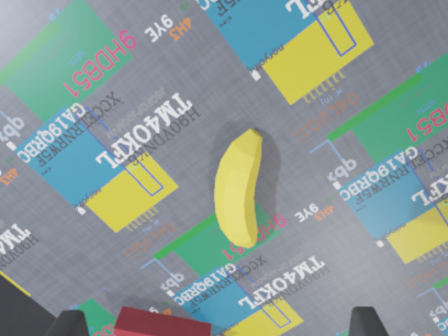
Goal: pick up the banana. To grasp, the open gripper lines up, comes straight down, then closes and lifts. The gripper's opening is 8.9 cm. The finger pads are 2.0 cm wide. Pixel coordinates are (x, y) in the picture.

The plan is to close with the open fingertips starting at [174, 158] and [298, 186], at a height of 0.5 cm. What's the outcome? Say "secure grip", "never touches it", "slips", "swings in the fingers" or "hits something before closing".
secure grip
